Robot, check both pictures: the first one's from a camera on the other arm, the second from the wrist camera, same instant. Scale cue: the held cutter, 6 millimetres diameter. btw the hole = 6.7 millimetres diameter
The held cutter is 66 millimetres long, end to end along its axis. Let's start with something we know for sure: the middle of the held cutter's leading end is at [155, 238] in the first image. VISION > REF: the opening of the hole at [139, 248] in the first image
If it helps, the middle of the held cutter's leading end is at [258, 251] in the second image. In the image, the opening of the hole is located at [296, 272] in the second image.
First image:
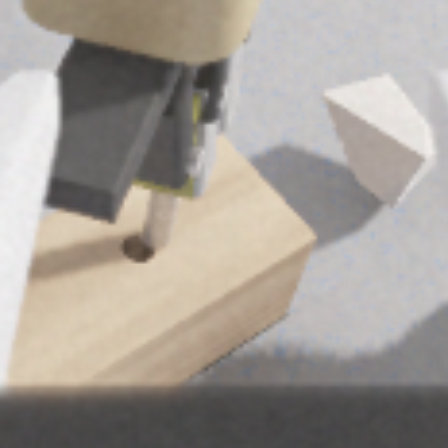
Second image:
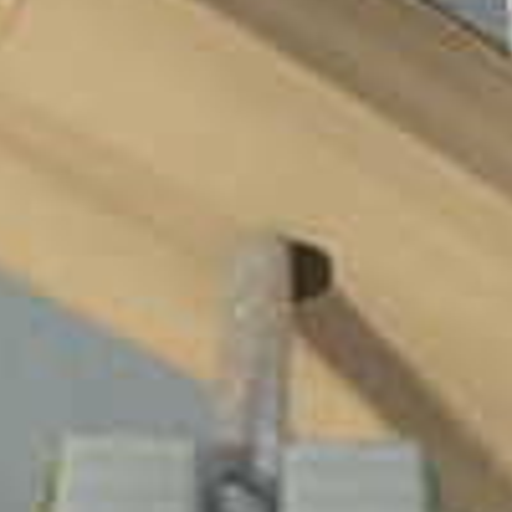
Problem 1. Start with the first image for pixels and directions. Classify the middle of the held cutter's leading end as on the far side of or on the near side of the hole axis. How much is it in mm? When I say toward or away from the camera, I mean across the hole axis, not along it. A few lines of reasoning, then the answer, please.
The first image: leading end at [155, 238], hole at [139, 248]
The second image: leading end at [258, 251], hole at [296, 272]
Let g be the gap along the axis, d the offset away from the first image's camera, and s the offset to the right in the first image
s ≈ 2.6 mm
In the first image it looks 2.7 mm out along the axis: 0.59 g + 0.81 d - 0.01 s = 2.7
In the second image it looks -3.3 mm across the axis (right is positive): -1.0 d - 0.06 s = -3.3
Solving: g = 0.3 mm, d = 3.1 mm
So: far side, 3.1 mm
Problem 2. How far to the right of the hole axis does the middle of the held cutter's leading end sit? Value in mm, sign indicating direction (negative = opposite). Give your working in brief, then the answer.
Leading end at [155, 238], hole at [139, 248]
Gap along the axis ≈ 0.3 mm
Pushed straight in, it lands at [155, 239]
Its miss has a component of 13.5 px right
Scale that way ≈ 5.11 px/mm
Offset = 13.5 / 5.11 = 2.6 mm
So: 2.6
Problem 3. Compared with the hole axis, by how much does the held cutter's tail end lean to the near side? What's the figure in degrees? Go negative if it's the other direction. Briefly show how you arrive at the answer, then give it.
Leading end at [155, 238]
10 mm back along its center line: [162, 206]
If it were straight, that would be at [164, 207]
The difference has a component of 0.9 px to the far side
At about 4.2 px/mm, that's 0.9 / 4.2 = 0.2 mm
Its tail end leans asin(0.2 / 10) = 1° that way, so its leading end points to the near side
So: -1
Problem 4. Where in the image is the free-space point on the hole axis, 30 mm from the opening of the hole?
[164, 151]
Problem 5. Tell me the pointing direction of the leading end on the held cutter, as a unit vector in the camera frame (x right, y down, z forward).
[-0.17, 0.75, 0.64]
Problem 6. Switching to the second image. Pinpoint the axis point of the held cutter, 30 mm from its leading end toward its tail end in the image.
[245, 506]
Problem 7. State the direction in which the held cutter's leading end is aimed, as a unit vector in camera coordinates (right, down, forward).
[0.08, -0.63, 0.77]
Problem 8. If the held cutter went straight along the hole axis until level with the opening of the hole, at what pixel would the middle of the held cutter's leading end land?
[258, 250]
